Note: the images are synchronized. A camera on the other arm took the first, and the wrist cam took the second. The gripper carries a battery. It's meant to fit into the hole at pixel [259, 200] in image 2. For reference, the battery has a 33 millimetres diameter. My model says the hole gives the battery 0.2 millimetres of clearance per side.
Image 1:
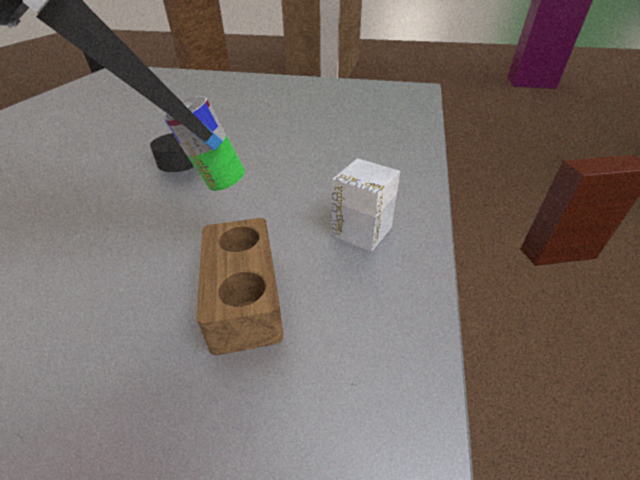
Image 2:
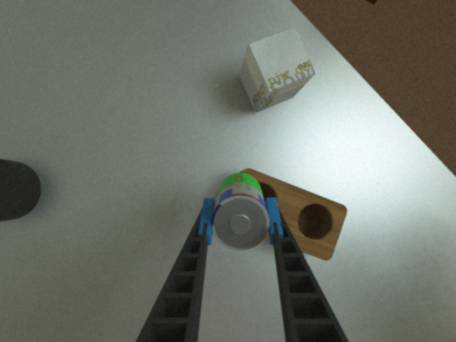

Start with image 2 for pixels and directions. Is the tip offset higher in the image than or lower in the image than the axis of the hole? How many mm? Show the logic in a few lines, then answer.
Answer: Tip at [239, 193], hole at [259, 200]
Gap along the axis ≈ 43.6 mm
Pushed straight in, it lands at [234, 193]
Its miss has a component of 7.2 px toward the top of the picture
Scale that way ≈ 1.09 px/mm
Offset = 7.2 / 1.09 = 6.6 mm
Answer: 6.6 mm higher
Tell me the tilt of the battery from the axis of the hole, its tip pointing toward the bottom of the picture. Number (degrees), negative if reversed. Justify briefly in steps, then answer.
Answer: Tip at [239, 193]
50 mm back along its center line: [240, 216]
If it were straight, that would be at [249, 194]
The difference has a component of 22.6 px toward the bottom of the picture
At about 1.68 px/mm, that's 22.6 / 1.68 = 13.5 mm
Its rear end leans asin(13.5 / 50) = 16° that way, so its tip points toward the top of the picture
Answer: -16
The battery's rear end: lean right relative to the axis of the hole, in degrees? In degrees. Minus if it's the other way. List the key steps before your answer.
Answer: Tip at [239, 193]
50 mm back along its center line: [240, 216]
If it were straight, that would be at [249, 194]
The difference has a component of 9.2 px left
At about 1.66 px/mm, that's 9.2 / 1.66 = 5.5 mm
Its rear end leans asin(5.5 / 50) = 6° that way, so its tip points right
Answer: -6
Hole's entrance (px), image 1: [238, 237]
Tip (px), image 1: [226, 178]
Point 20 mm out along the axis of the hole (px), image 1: [234, 218]
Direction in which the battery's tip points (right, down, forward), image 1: [0.30, 0.69, 0.66]
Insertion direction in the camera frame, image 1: [0.01, 0.76, 0.65]
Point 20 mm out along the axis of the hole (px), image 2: [263, 201]
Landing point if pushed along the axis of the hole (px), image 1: [235, 221]
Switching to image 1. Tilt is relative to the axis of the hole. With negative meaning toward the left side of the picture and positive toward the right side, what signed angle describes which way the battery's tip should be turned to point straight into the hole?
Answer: -17°
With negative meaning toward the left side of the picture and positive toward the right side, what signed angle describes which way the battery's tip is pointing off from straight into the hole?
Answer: +17°
